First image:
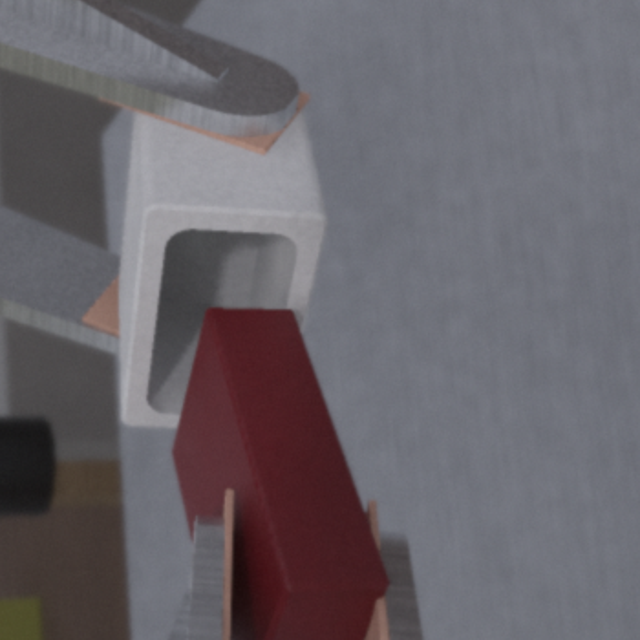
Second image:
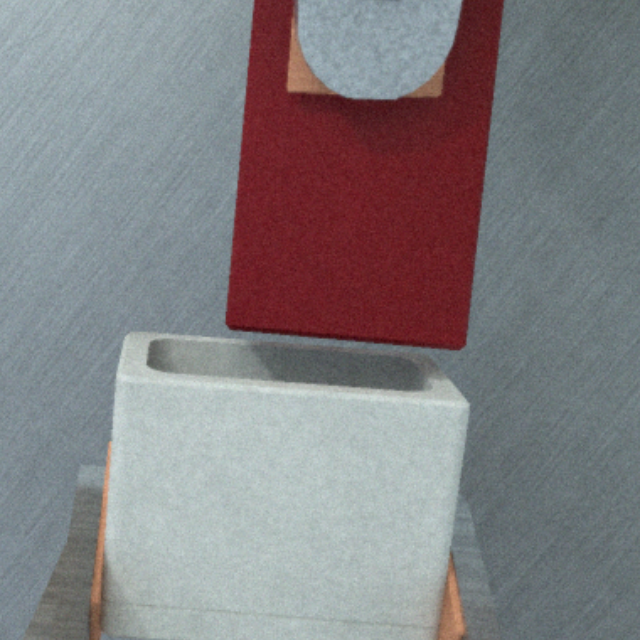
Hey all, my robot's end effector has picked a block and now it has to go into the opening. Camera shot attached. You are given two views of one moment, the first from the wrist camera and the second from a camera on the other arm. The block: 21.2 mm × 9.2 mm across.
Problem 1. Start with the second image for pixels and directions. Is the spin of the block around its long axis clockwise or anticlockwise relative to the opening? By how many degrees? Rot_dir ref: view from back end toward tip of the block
4° clockwise
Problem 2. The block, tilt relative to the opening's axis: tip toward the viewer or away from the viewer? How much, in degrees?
7° toward
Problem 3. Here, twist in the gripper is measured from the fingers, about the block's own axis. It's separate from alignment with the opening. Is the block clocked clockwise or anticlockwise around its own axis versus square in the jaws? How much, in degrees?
7° clockwise
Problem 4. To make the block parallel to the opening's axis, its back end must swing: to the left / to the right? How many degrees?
1° right
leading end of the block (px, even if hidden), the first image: (229, 382)
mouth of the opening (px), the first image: (218, 329)
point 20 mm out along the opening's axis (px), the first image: (233, 471)
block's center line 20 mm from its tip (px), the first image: (271, 529)
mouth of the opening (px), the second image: (285, 363)
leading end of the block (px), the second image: (340, 336)
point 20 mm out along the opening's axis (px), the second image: (308, 142)
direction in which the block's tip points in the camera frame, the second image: [-0.08, 0.99, 0.10]
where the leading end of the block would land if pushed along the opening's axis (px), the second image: (337, 363)
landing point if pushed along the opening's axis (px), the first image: (227, 365)
